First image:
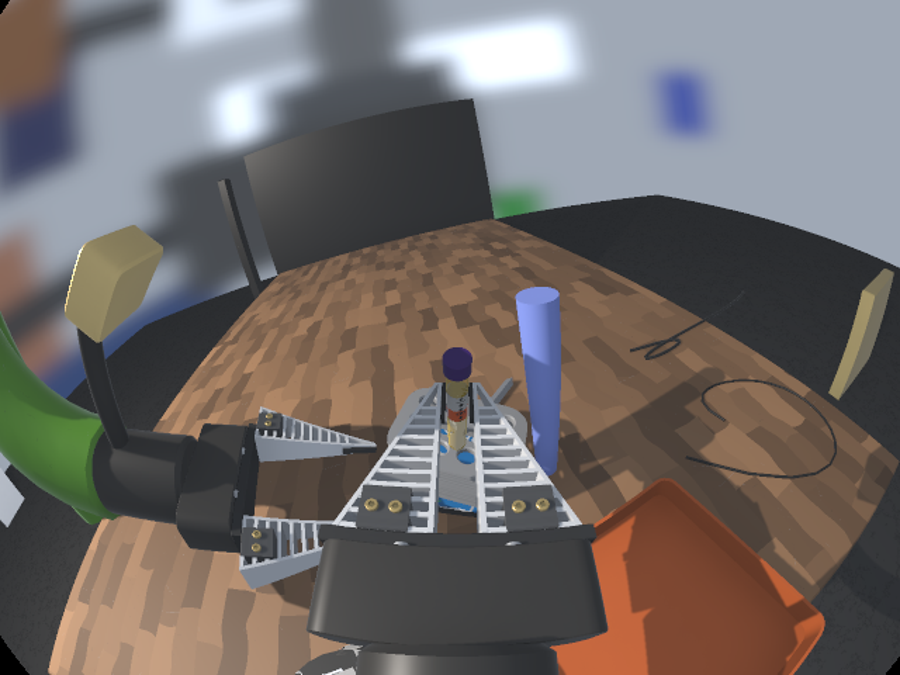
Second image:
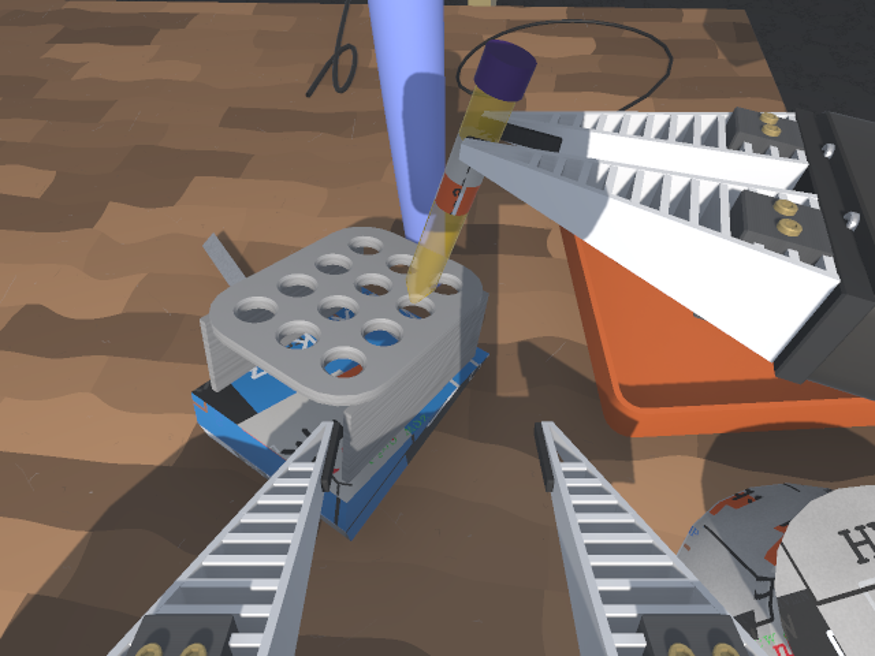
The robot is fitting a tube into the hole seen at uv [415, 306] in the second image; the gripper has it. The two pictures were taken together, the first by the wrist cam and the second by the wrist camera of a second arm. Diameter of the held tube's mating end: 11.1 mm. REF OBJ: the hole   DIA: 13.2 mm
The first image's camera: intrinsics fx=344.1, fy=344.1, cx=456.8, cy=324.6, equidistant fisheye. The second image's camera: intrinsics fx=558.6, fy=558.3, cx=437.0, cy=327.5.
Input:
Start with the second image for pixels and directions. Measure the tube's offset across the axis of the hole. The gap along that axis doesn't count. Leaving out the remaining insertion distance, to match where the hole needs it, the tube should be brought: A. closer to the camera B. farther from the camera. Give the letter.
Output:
B
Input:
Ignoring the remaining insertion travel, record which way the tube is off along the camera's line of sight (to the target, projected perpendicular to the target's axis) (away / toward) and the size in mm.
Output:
Toward, 7.7 mm
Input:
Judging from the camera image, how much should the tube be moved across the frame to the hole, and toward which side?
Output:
1.0 mm toward the right
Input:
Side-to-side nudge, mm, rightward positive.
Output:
1.0 mm
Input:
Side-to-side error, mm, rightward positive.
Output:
-1.0 mm
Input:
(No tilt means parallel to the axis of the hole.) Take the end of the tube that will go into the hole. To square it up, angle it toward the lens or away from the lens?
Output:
Toward the lens
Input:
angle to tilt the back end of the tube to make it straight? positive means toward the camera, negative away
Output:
-10°
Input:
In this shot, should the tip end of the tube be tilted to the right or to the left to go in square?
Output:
It should be tilted to the right.
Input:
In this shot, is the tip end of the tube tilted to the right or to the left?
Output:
It's tilted to the left.
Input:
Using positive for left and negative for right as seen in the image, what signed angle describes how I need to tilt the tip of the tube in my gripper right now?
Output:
-10°
